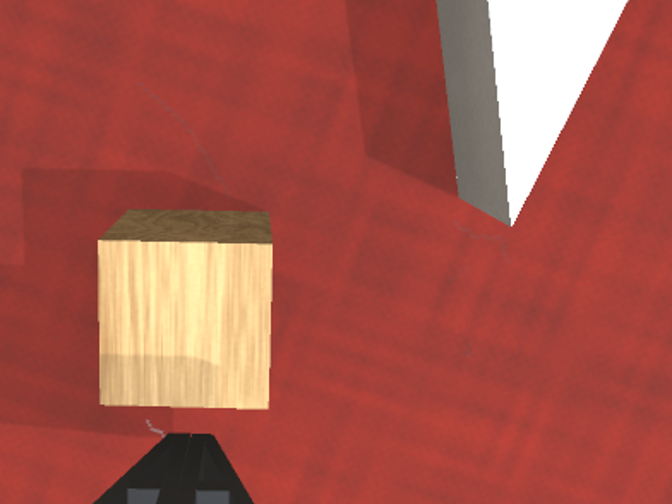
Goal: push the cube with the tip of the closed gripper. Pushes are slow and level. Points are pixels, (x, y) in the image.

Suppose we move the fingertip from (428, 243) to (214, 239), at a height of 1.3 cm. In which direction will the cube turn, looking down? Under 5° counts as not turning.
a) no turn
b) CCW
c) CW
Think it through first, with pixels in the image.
In the image, it goes mostly left.
The center of mass is at (192, 299).
The push's line passes above the center of mass.
Pushing left, above the center of mass, turns it counterclockwise.
Answer: b
